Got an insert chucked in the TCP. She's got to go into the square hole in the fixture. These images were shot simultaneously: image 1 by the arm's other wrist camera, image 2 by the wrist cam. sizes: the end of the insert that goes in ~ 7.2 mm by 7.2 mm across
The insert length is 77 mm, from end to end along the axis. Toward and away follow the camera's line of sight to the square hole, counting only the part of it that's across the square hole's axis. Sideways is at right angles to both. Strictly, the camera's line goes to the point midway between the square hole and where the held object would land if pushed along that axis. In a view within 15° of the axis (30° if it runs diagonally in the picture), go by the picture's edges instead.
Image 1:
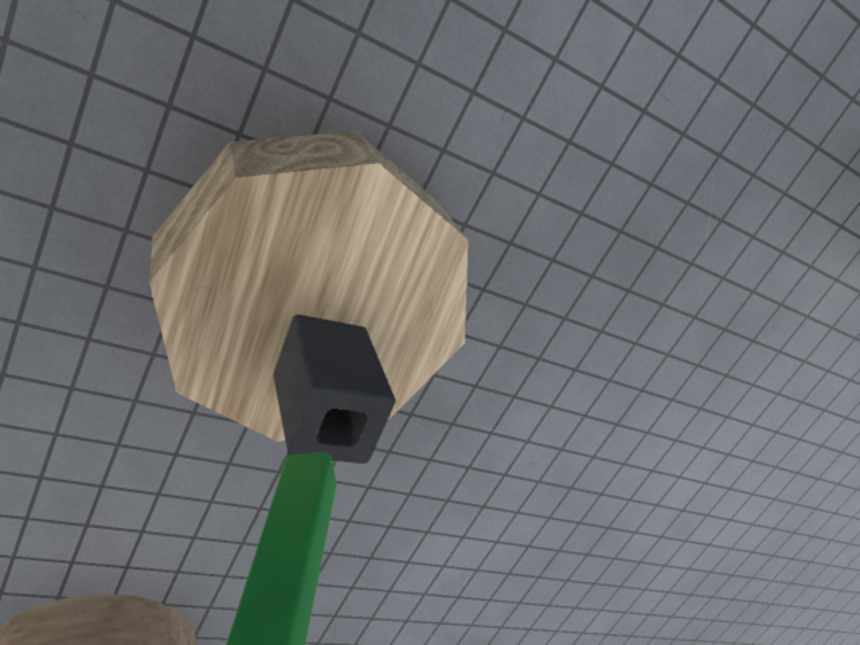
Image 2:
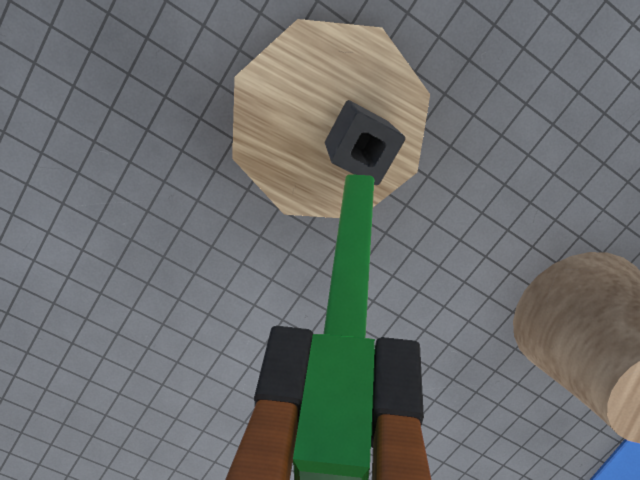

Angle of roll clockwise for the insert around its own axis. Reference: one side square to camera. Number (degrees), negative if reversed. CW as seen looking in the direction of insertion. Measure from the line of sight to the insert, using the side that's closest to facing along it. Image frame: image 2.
-2
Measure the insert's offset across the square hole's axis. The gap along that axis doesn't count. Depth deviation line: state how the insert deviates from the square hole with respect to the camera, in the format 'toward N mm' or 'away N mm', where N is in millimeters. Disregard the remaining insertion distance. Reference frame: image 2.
away 3.8 mm
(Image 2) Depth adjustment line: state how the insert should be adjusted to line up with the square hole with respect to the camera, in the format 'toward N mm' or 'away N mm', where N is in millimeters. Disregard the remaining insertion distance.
toward 3.8 mm
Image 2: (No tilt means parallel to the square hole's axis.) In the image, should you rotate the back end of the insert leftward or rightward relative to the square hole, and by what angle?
Rightward, 17°
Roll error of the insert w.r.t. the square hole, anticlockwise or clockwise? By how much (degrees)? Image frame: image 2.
27 degrees anticlockwise
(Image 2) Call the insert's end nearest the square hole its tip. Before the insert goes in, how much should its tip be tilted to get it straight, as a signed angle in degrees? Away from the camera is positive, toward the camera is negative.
+9°
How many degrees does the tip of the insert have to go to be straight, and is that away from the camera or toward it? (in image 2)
9°, away from the camera
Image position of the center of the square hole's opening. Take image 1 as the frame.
(342,428)
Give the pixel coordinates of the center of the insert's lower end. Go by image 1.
(311,471)
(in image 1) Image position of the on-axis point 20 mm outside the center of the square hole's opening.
(367,513)
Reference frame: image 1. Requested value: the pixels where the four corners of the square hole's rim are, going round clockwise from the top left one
(328,408), (370,413), (355,447), (314,443)
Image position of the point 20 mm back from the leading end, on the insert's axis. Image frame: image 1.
(287,566)
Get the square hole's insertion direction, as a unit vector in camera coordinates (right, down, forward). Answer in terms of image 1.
[-0.29, -0.52, 0.80]
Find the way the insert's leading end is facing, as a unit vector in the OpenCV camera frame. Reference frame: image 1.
[0.00, -0.41, 0.91]
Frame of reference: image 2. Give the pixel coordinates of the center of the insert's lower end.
(359,186)
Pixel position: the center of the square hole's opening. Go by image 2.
(368,149)
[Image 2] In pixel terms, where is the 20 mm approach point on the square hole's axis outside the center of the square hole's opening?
(380,168)
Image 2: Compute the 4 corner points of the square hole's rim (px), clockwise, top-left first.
(362,130), (387,143), (373,168), (348,156)
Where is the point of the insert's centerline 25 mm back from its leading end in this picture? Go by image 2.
(353,248)
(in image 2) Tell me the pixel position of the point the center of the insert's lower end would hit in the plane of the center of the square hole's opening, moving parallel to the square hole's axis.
(353,173)
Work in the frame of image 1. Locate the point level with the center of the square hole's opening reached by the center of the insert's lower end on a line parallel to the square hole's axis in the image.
(300,421)
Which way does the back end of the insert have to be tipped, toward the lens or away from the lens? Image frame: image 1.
Away from the lens
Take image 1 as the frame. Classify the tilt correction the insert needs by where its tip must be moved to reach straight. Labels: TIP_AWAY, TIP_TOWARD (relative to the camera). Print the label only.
TIP_TOWARD
